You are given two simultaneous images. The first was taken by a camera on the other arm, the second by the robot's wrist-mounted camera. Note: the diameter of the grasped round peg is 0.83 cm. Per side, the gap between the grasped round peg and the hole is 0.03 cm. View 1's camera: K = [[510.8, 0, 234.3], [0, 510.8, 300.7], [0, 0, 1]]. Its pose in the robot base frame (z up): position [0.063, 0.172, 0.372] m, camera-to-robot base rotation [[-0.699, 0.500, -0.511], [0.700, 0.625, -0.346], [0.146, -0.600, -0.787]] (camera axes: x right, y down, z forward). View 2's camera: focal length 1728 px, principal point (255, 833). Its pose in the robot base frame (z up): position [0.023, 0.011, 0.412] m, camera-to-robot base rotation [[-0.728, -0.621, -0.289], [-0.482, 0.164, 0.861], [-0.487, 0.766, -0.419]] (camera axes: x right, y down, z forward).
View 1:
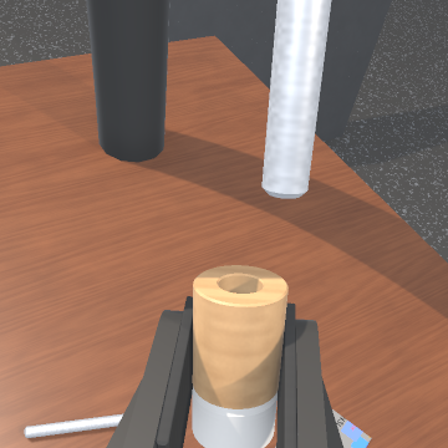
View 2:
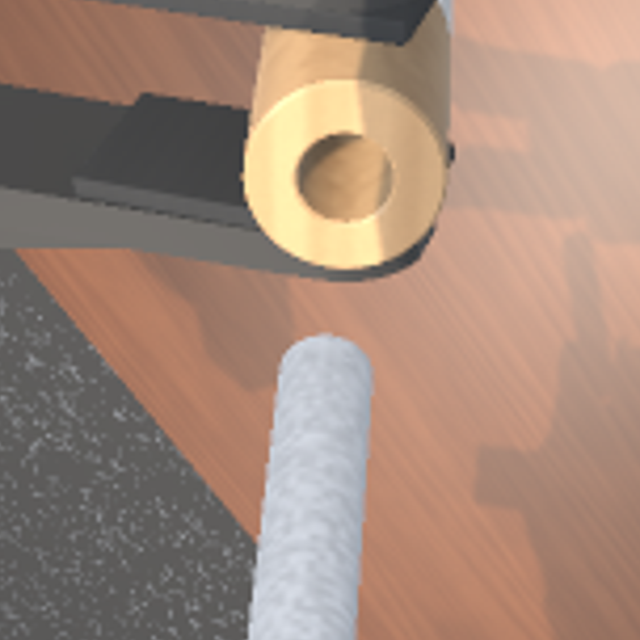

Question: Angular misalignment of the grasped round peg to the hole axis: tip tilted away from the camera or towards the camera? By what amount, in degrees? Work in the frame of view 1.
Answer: 0°
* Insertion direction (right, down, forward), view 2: [0.08, -0.78, 0.62]
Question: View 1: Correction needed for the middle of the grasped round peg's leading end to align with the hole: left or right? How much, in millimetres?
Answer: 7.1 mm left
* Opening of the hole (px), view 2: (344, 180)
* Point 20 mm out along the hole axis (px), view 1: (246, 184)
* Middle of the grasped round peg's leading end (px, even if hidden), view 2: (326, 366)
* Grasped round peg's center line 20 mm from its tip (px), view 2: (312, 517)
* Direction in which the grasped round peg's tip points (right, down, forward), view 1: [-0.06, 0.89, 0.46]
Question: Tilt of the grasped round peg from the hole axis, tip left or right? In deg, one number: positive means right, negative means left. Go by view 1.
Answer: -1
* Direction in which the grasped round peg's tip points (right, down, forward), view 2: [0.08, -0.79, 0.61]
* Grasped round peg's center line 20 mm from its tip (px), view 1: (296, 74)
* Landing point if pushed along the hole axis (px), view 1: (276, 286)
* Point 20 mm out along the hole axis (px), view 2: (333, 306)
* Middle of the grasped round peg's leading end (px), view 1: (284, 194)
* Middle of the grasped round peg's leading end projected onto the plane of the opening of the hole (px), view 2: (337, 248)
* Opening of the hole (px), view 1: (240, 283)
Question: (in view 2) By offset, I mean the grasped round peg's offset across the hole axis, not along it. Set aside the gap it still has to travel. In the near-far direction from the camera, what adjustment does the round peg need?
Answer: Move it nearer the camera.
